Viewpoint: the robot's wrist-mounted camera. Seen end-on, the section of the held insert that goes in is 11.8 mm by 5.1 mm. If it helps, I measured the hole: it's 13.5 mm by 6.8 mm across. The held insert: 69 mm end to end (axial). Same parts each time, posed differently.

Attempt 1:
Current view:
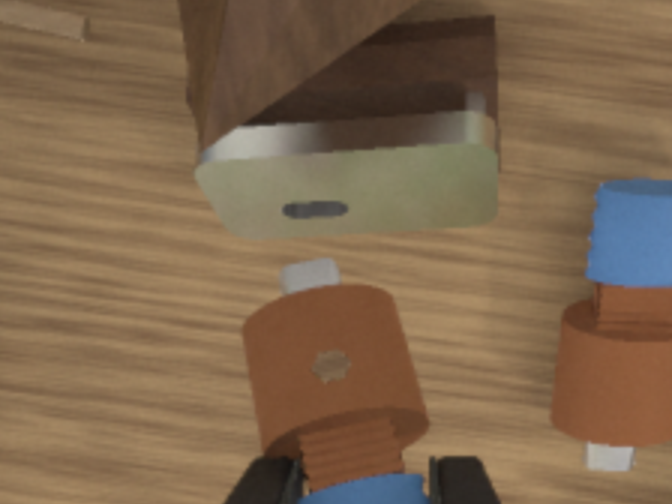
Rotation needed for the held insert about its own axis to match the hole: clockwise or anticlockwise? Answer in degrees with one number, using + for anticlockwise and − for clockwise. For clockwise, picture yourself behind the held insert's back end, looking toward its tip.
6
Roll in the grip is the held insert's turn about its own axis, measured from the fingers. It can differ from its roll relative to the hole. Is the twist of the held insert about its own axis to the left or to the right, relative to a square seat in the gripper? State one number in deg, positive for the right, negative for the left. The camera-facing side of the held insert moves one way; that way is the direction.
-2
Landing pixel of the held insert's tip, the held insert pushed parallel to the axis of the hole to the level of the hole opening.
x=308, y=212
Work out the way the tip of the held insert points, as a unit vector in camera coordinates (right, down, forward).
[-0.20, -0.81, 0.55]

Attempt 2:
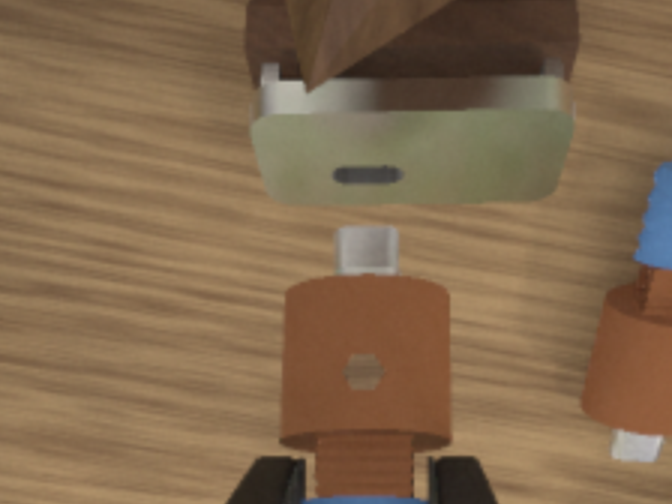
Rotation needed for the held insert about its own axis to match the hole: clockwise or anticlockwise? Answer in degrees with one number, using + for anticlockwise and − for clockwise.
0
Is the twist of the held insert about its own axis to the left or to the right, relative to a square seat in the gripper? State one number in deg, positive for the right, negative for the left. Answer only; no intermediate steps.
0
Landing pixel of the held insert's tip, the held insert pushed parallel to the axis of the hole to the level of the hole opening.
x=367, y=175
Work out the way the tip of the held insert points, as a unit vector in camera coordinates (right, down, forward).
[0.01, -0.95, 0.30]

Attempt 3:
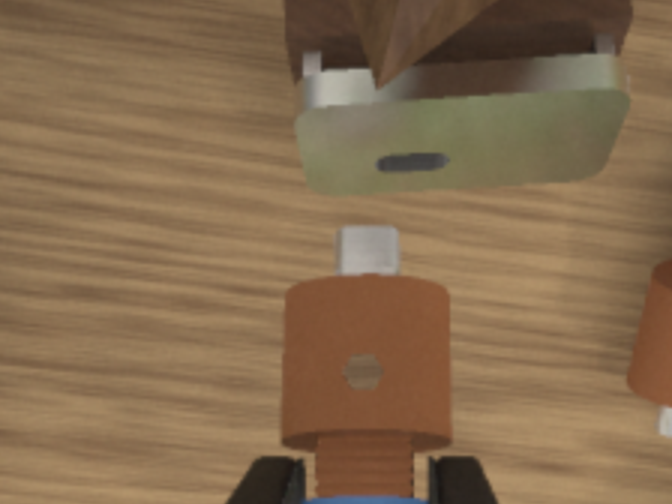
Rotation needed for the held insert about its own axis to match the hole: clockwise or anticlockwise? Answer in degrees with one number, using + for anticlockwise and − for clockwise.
-1
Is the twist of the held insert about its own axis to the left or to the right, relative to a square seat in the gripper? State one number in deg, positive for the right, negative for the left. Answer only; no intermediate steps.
-1
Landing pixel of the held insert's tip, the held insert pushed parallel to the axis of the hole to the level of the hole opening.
x=364, y=177
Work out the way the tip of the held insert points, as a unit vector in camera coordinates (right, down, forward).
[0.01, -0.95, 0.30]
